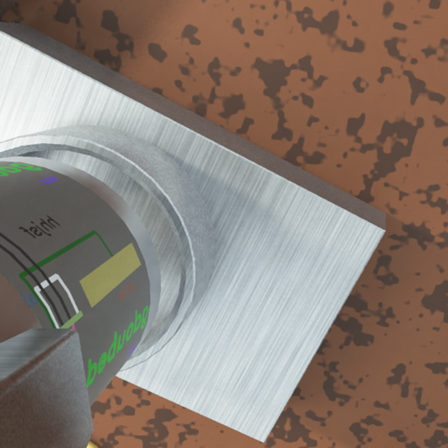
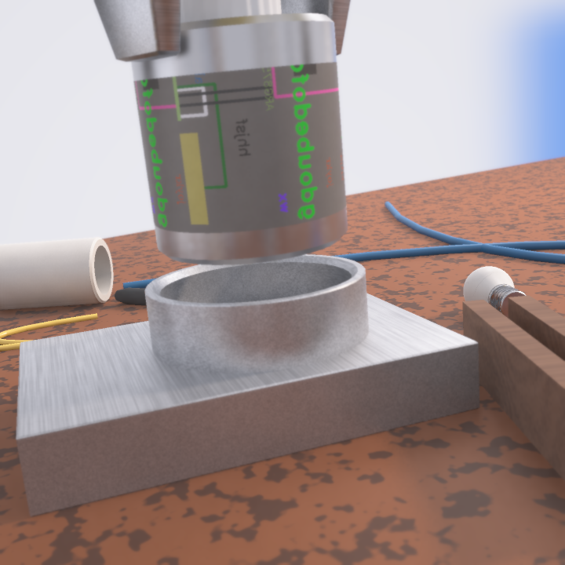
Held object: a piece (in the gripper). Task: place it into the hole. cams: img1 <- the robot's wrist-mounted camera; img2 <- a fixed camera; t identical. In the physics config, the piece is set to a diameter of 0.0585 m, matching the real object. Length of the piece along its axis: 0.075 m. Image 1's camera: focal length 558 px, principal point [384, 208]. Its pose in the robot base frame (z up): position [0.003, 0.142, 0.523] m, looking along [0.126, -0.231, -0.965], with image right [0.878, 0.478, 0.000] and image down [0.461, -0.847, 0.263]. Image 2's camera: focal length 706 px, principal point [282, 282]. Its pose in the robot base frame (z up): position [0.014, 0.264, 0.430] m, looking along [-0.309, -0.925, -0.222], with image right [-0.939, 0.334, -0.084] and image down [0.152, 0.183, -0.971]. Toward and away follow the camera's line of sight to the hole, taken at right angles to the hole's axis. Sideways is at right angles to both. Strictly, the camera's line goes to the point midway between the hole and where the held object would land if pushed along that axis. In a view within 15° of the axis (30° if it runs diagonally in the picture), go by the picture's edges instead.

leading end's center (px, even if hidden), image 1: [43, 273]
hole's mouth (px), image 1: [65, 263]
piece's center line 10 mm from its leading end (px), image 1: [19, 288]
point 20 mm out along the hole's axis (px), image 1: [17, 293]
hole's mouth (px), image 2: [255, 276]
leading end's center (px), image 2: [253, 241]
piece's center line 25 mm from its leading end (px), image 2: [245, 160]
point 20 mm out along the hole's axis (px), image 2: [249, 213]
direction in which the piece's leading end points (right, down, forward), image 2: [0.09, 0.96, 0.28]
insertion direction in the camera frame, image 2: [0.08, 0.97, 0.22]
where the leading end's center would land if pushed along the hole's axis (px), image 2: [257, 277]
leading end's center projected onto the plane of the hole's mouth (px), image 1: [68, 256]

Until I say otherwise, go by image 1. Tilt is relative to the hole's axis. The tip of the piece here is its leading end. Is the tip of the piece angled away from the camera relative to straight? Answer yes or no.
yes

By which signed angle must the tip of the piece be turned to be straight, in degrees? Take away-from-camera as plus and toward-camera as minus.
-3°

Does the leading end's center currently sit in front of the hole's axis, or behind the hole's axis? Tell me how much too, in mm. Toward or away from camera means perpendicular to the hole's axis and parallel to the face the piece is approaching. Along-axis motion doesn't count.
1.9 mm in front

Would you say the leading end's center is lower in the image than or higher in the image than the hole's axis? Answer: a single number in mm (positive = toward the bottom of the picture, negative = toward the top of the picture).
-0.9

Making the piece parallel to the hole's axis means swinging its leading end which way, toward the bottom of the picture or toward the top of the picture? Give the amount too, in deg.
0°
